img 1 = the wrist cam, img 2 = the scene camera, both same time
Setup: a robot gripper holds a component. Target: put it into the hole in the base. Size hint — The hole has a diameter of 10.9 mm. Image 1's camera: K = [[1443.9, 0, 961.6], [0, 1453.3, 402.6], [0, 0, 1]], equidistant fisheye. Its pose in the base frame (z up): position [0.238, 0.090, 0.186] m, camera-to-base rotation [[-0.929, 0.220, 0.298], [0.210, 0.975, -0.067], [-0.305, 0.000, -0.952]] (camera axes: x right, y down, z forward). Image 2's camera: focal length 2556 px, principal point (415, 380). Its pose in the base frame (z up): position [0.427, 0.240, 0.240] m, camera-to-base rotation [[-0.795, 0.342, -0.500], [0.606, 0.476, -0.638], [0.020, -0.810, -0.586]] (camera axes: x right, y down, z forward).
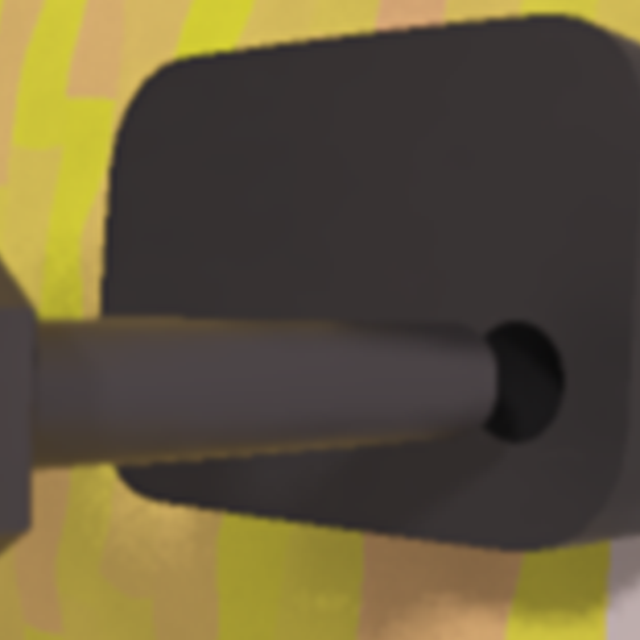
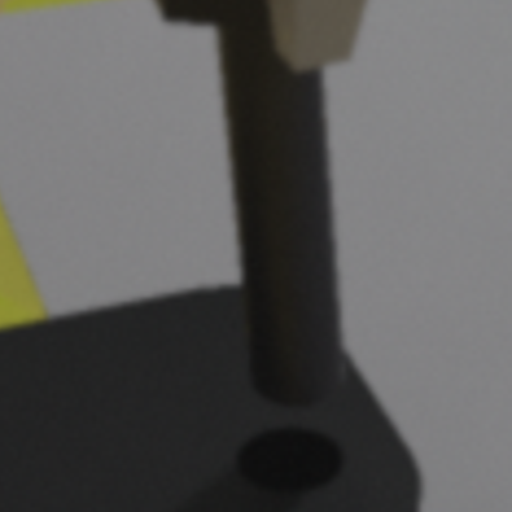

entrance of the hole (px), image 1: (514, 381)
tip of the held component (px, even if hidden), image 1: (461, 379)
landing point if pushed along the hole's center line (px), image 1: (524, 381)
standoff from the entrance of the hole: 9.2 mm
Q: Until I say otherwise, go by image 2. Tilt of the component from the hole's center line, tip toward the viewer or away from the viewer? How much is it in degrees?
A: away, 4 deg
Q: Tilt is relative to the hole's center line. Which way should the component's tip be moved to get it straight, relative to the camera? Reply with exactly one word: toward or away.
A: toward
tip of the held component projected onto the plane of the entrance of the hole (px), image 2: (299, 456)
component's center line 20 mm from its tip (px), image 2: (284, 220)
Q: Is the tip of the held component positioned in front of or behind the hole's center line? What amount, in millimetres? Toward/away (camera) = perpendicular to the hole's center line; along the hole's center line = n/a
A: behind, 0.5 mm
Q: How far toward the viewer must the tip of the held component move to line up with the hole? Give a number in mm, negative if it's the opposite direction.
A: 0.5
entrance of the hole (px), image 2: (290, 459)
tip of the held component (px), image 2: (299, 383)
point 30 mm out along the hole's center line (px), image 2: (287, 208)
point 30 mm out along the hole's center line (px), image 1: (277, 376)
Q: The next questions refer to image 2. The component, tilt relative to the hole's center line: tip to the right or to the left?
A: right
